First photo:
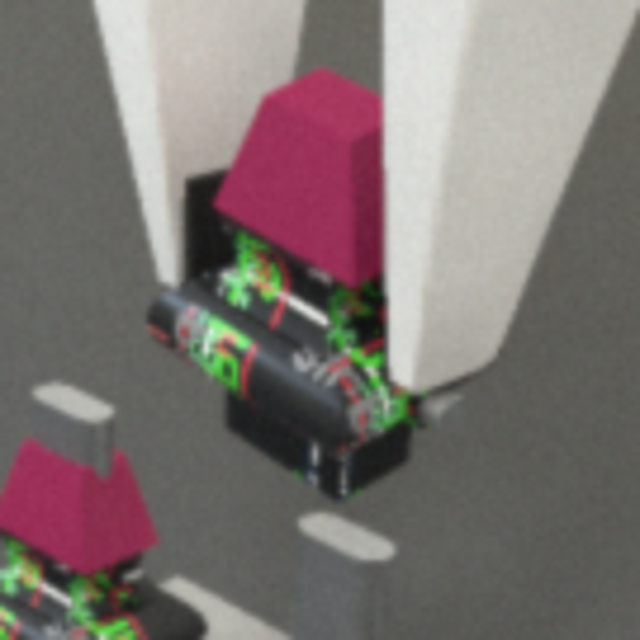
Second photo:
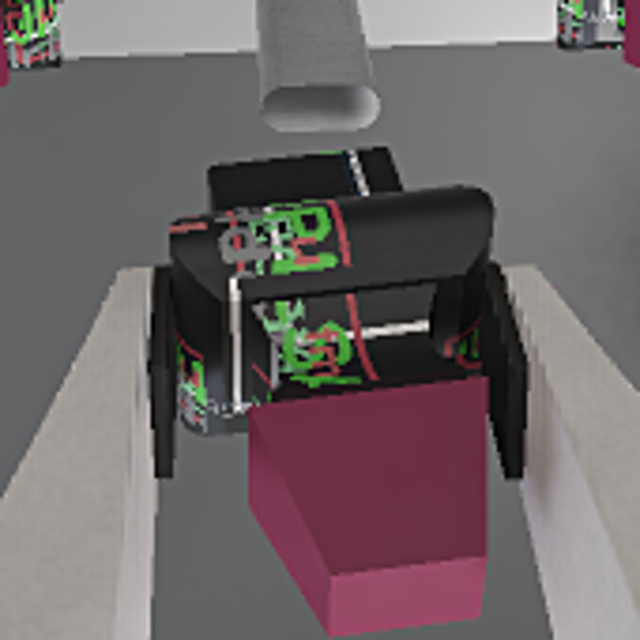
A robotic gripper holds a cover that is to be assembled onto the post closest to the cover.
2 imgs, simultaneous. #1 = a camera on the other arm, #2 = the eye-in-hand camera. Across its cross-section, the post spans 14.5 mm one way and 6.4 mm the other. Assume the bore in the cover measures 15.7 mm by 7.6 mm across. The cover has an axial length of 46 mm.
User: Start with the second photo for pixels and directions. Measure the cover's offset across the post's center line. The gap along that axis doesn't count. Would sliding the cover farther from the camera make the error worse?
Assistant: Yes
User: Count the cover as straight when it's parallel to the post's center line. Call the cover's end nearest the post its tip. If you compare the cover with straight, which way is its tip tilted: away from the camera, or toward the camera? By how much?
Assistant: Toward the camera, 10.7 degrees
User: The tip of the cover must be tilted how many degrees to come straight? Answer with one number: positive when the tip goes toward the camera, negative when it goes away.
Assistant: -10.7°
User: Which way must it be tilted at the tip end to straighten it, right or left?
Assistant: right
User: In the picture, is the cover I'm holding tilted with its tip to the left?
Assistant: Yes
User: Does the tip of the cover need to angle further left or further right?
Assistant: Further right
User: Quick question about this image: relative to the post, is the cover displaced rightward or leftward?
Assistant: It's displaced leftward.
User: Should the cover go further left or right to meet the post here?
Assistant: right
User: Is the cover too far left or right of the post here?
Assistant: left
